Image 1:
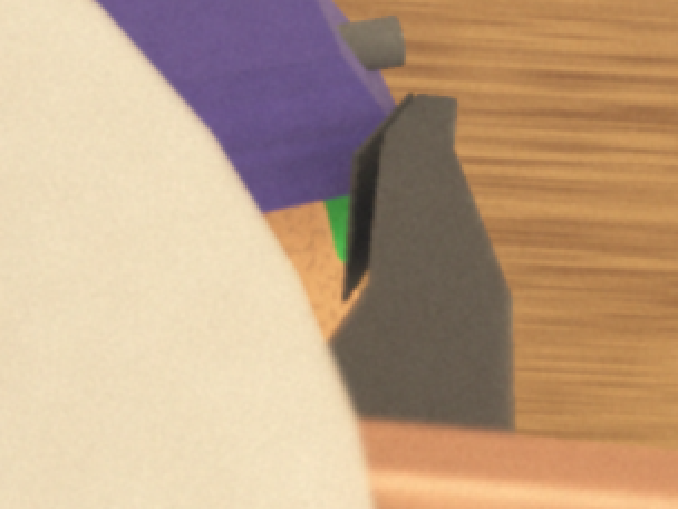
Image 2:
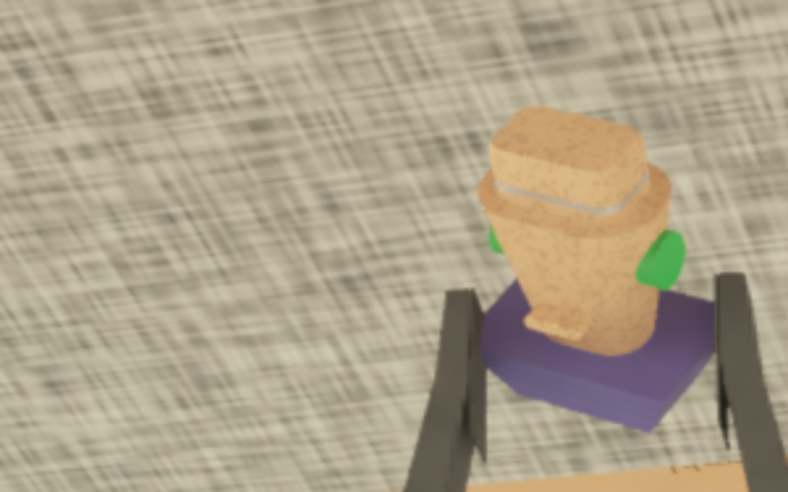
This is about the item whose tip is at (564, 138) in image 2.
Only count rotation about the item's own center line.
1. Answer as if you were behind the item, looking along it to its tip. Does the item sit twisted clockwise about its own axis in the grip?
no
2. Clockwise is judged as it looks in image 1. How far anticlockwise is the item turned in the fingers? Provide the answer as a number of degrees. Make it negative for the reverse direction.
27
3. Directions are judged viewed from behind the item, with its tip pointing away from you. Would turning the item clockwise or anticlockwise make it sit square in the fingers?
clockwise
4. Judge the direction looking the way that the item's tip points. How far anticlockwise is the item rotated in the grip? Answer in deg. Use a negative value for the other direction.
27
